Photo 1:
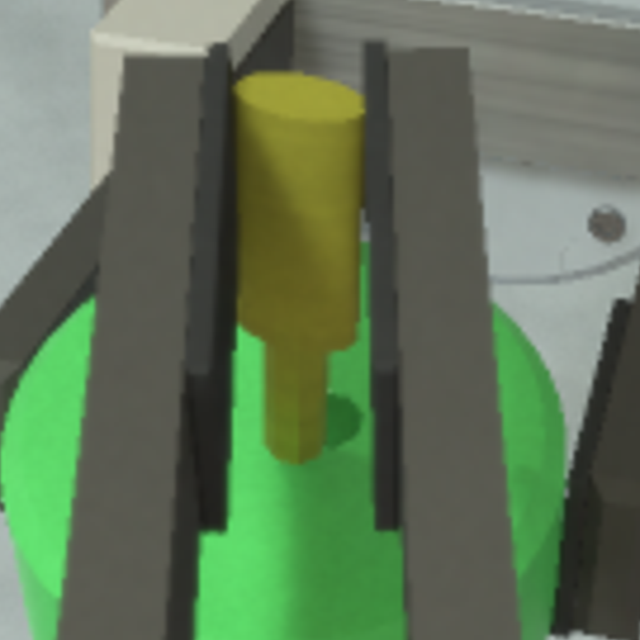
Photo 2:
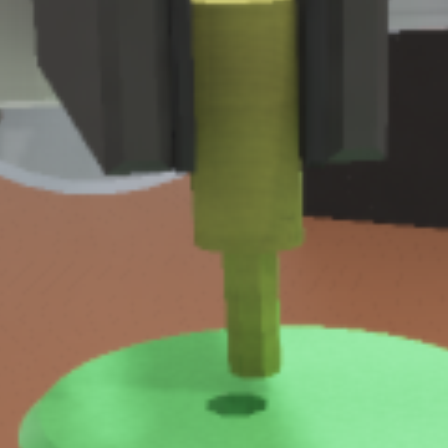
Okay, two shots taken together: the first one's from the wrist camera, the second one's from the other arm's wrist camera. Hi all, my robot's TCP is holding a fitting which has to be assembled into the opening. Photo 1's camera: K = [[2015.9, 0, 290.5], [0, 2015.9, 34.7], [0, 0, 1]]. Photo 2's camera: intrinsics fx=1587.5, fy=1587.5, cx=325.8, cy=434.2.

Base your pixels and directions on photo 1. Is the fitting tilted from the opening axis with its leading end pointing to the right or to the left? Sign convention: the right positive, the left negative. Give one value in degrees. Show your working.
Leading end at (294, 442)
30 mm back along its center line: (300, 149)
If it were straight, that would be at (279, 174)
The difference has a component of 22.1 px to the right
At about 13.75 px/mm, that's 22.1 / 13.75 = 1.6 mm
Its tail end leans asin(1.6 / 30) = 3° that way, so its leading end points to the left
Answer: -3
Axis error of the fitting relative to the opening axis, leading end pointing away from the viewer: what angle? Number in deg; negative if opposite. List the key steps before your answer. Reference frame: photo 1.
Leading end at (294, 442)
30 mm back along its center line: (300, 149)
If it were straight, that would be at (279, 174)
The difference has a component of 25.1 px away from the viewer
At about 9.35 px/mm, that's 25.1 / 9.35 = 2.7 mm
Its tail end leans asin(2.7 / 30) = 5° that way, so its leading end points toward the viewer
Answer: -5
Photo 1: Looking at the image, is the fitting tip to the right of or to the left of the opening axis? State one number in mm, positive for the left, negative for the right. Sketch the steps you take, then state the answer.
Leading end at (294, 442), opening at (328, 418)
Gap along the axis ≈ 1.8 mm
Pushed straight in, it lands at (295, 457)
Its miss has a component of 34.8 px to the left
Scale that way ≈ 12.06 px/mm
Offset = 34.8 / 12.06 = 2.9 mm
Answer: 2.9
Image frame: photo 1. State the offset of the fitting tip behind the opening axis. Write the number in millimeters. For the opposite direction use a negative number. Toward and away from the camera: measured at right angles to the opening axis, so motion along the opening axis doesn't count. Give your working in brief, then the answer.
Photo 1: leading end at (294, 442), opening at (328, 418)
Photo 2: leading end at (255, 368), opening at (236, 404)
Let g be the gap along the axis, d the offset away from photo 1's camera, and s the offset to the right in photo 1
s ≈ -2.9 mm
In photo 1 it looks -1.8 mm out along the axis: 0.64 g + 0.77 d + 0.01 s = -1.8
In photo 2 it looks 3.3 mm out along the axis: 0.93 g - 0.35 d - 0.09 s = 3.3
Solving: g = 1.8 mm, d = -3.8 mm
Answer: -3.8
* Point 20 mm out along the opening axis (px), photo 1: (321, 249)
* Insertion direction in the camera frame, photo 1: [0.04, 0.77, 0.63]
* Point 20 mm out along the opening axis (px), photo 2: (231, 190)
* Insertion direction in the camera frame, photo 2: [0.00, 0.93, 0.38]
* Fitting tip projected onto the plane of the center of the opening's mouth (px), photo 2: (255, 386)
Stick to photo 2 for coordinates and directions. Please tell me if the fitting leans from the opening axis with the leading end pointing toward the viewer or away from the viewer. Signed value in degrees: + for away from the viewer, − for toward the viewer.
6
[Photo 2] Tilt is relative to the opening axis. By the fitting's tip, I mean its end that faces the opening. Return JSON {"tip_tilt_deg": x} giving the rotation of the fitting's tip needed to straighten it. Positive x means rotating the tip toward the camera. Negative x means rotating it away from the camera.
{"tip_tilt_deg": 6}
